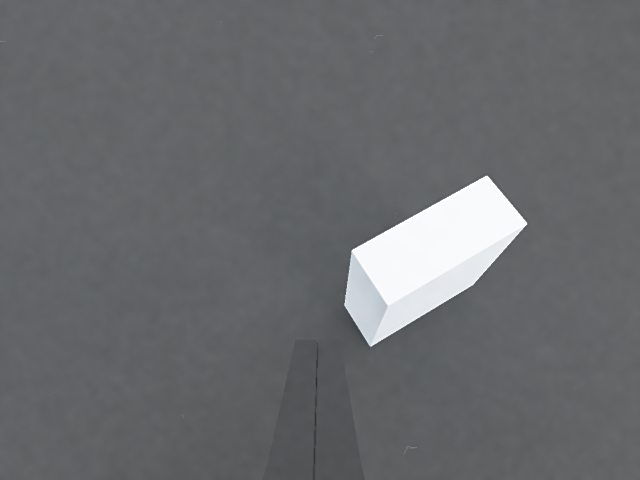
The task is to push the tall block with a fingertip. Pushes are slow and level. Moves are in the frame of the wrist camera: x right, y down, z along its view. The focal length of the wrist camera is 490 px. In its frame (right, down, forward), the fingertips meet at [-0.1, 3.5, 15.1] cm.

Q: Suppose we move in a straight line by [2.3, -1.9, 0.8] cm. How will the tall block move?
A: It slides along with almost no turn.

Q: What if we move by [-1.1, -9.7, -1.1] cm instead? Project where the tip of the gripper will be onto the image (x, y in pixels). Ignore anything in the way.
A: [277, 21]

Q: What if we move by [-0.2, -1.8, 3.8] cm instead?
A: [314, 284]

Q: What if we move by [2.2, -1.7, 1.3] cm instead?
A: [383, 294]

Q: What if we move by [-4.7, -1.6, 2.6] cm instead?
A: [188, 293]

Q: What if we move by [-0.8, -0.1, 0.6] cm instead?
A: [294, 347]

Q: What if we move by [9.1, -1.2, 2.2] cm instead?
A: [577, 306]

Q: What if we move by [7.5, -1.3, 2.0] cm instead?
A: [532, 302]
